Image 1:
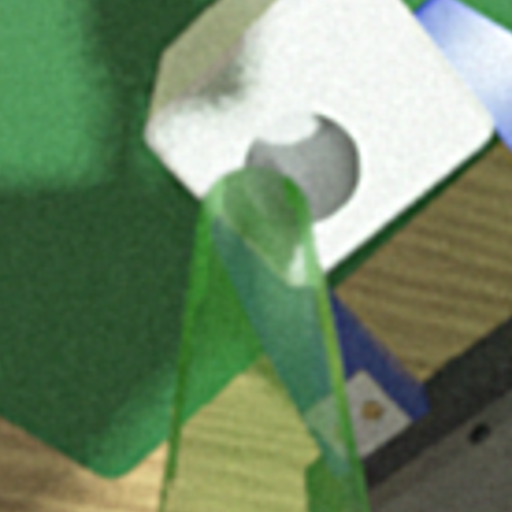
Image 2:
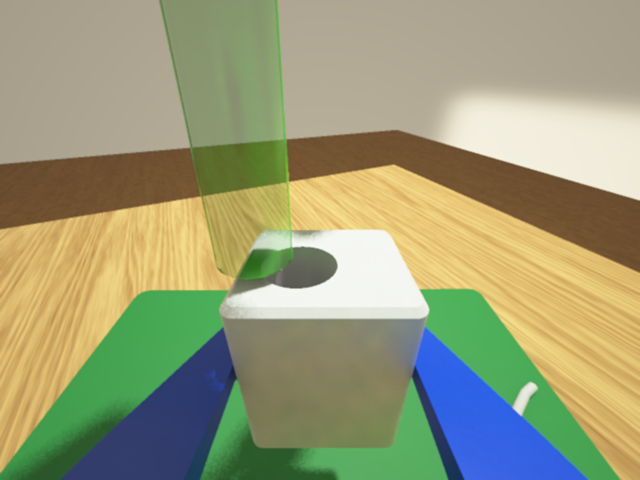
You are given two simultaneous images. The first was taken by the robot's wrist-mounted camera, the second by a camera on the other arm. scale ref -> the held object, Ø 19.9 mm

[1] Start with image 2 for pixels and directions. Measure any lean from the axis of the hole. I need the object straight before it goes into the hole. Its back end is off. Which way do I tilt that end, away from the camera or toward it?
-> Toward the camera.
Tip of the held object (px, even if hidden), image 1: (255, 219)
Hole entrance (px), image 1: (302, 170)
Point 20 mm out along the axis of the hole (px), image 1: (313, 213)
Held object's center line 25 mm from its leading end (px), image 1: (256, 275)
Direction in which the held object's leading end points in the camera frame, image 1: [-0.01, -0.43, 0.90]
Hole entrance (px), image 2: (299, 264)
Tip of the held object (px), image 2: (256, 260)
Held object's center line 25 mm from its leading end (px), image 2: (243, 163)
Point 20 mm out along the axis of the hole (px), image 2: (296, 193)
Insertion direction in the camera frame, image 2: [0.00, 0.88, 0.47]
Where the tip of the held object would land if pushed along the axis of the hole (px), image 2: (256, 265)
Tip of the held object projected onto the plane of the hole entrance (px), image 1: (255, 215)
